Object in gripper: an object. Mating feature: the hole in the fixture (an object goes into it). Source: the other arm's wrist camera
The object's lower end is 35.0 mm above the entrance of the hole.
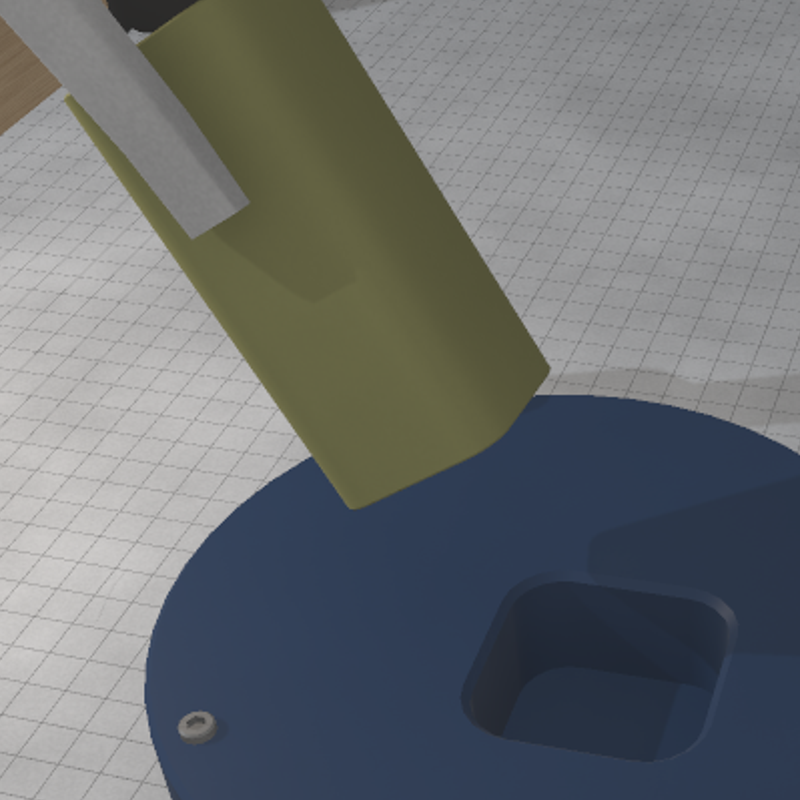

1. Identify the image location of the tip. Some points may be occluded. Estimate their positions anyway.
(452, 438)
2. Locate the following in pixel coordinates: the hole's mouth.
(602, 660)
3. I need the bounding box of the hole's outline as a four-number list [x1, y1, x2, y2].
[453, 568, 739, 764]
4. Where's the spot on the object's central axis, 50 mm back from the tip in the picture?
(283, 181)
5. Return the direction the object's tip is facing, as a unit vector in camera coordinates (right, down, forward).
[0.51, 0.79, 0.34]
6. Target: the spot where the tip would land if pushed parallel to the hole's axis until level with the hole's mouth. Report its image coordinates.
(471, 590)
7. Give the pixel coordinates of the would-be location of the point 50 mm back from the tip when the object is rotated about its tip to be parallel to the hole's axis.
(418, 169)
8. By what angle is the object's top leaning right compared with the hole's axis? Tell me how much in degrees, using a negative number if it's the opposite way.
-27
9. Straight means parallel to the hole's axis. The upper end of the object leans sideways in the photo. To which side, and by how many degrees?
Left, 27°
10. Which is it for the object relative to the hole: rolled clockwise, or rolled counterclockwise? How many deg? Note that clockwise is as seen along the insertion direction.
counterclockwise, 2°
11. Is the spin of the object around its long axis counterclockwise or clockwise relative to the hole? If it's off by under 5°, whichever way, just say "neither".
neither
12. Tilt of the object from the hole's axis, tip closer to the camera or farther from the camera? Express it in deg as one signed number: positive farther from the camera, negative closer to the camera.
-21
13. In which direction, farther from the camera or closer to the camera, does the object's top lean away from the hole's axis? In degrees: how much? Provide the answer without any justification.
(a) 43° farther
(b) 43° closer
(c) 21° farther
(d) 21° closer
c
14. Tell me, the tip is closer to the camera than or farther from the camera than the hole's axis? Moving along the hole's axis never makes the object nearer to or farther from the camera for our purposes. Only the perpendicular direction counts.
farther
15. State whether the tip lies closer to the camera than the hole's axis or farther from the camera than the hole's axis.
farther
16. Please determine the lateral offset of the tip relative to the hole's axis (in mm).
31.3 mm
